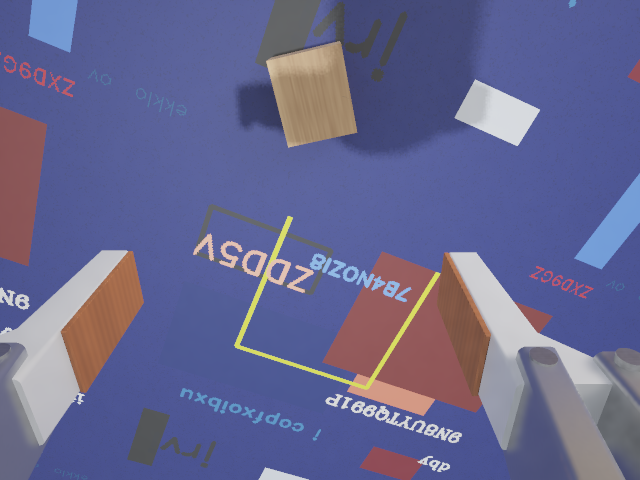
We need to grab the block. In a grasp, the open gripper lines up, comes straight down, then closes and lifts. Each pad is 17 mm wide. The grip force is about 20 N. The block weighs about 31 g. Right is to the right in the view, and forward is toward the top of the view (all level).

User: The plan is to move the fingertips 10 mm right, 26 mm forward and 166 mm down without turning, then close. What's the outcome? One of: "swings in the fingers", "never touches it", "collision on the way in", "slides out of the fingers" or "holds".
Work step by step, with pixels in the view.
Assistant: Open fingertips: (254, 90) and (396, 90)
Their height above the table: 16 mm
Way in: clear.
The fingers overlap it by 9 mm from their tips.
Width at the pads: 44 mm
Once gripped, the pads press on it about 5° from head-on.
Weight: about 31 g
Center of mass: (313, 94), 3 mm horizontally from the middle of where it's gripped
The pads can hold that.
Answer: holds
